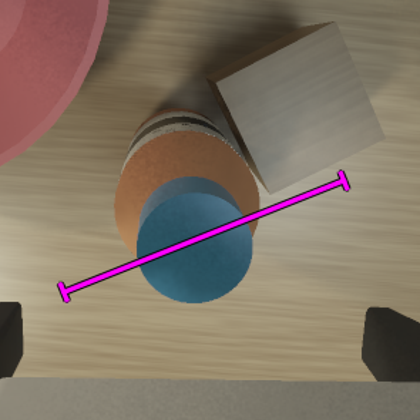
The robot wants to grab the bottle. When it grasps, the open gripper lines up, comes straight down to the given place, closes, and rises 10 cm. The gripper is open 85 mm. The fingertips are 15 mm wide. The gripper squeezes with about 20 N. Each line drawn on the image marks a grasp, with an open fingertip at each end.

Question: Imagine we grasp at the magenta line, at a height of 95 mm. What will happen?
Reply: It's held firmly, and lifts cleanly.
